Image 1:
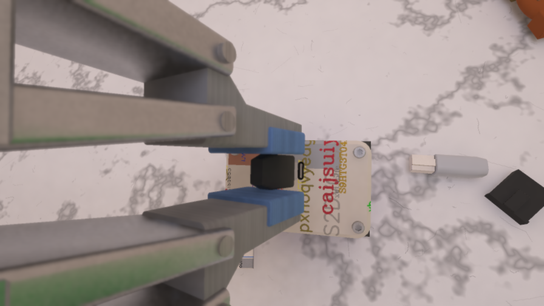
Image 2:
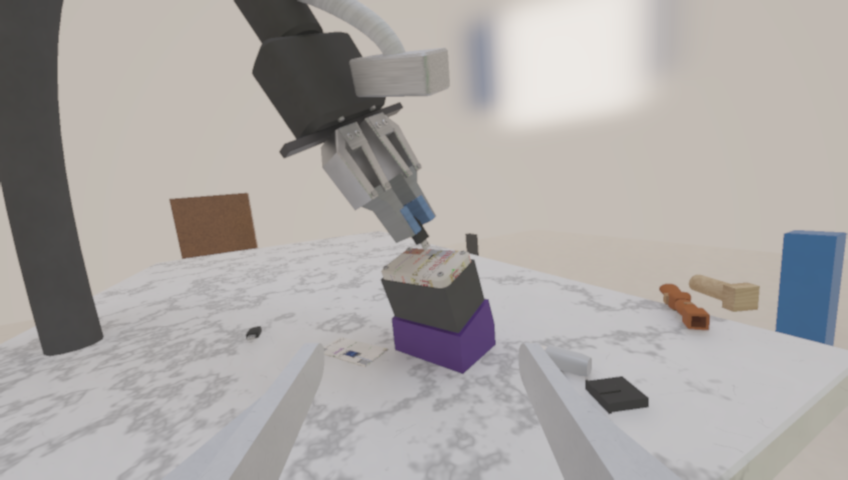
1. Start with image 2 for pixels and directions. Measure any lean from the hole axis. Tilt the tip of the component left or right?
Left
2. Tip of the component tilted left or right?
Right
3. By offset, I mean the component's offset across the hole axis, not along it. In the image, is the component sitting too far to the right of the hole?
No
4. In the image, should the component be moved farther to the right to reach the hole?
Yes
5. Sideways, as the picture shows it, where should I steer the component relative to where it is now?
Further right
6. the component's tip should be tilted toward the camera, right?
no
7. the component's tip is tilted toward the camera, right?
yes
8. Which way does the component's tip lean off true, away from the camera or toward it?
Toward
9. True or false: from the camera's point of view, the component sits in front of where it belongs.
False
